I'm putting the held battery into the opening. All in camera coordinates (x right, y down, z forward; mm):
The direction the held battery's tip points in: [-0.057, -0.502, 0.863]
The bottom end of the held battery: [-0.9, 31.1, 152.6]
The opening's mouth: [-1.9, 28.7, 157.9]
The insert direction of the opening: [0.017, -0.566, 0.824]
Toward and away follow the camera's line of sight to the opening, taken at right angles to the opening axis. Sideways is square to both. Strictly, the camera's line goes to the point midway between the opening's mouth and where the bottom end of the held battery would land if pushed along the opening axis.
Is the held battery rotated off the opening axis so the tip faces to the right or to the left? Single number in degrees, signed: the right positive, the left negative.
-4
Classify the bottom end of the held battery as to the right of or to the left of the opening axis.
right
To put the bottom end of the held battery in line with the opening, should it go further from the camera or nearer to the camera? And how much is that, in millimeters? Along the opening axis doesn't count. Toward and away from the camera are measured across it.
1.1 mm further
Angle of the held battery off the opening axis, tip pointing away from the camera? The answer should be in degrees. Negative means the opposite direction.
4
